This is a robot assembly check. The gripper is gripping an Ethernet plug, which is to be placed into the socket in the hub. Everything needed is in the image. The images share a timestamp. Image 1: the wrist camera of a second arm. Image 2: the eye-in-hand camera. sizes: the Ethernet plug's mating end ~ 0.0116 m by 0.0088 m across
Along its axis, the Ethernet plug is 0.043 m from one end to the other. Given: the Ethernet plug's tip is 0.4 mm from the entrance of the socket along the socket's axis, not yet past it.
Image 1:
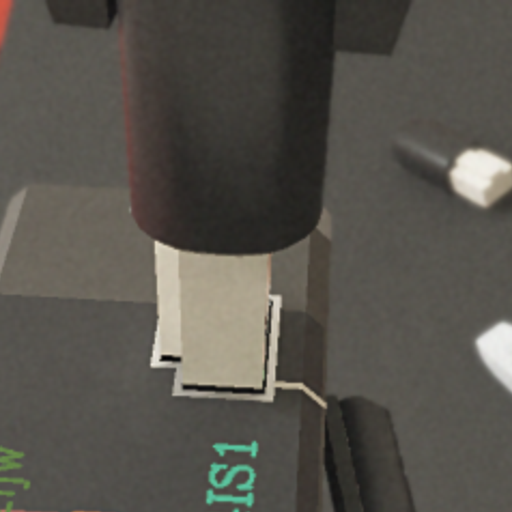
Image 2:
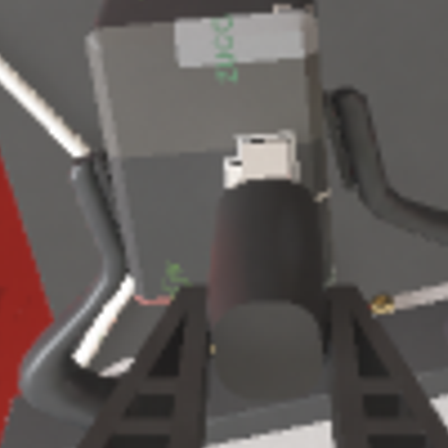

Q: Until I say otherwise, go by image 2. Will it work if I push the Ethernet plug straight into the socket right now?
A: Yes. It's lined up and straight, so push it straight in.
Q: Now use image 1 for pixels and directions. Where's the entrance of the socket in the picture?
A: [228, 343]
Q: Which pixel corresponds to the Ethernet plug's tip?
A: [227, 340]
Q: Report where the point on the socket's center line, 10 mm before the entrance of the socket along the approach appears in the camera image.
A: [229, 249]
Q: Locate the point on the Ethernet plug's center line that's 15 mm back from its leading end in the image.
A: [228, 193]
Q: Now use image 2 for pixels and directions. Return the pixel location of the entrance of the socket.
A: [269, 175]
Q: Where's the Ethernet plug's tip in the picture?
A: [268, 177]
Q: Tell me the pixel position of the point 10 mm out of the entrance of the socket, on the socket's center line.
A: [269, 208]
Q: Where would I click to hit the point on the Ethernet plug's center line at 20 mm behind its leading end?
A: [268, 247]
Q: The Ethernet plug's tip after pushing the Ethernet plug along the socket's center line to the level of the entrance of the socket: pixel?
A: [268, 175]
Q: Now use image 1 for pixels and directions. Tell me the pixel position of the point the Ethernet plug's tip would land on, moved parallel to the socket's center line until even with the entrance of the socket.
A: [227, 344]
